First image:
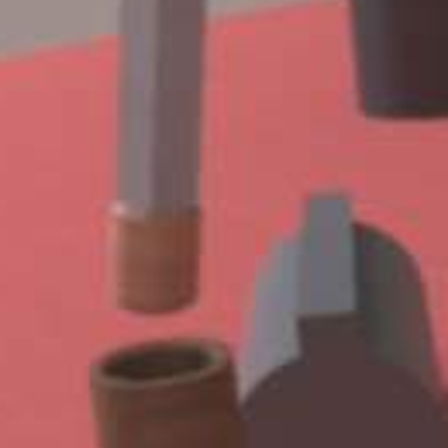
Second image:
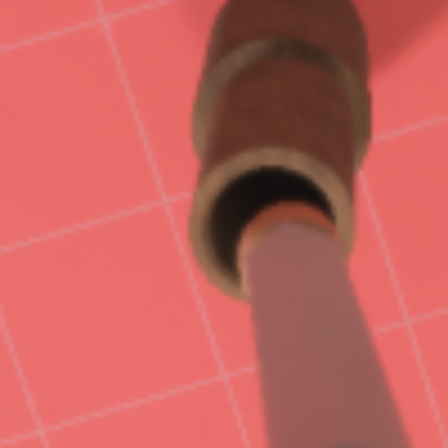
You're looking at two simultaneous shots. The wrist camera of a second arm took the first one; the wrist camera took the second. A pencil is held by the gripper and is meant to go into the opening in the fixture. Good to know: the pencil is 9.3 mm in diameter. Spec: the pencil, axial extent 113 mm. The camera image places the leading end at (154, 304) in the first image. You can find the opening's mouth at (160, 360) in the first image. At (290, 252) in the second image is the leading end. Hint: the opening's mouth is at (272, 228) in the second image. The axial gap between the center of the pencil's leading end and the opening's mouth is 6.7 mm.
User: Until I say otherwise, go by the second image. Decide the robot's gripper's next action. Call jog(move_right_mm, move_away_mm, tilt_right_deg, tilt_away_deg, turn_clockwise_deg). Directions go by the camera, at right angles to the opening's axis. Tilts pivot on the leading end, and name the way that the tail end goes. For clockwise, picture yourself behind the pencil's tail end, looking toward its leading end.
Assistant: jog(-1.8, -0.1, -3, 8, 0)
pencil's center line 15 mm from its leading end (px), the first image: (158, 163)
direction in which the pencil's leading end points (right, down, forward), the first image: [-0.06, 0.96, 0.28]
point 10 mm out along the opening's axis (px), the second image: (269, 261)
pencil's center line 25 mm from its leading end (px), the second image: (302, 301)
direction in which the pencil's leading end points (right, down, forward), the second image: [-0.14, -0.08, 0.99]
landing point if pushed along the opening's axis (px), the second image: (291, 230)
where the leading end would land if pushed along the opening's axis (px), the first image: (161, 365)
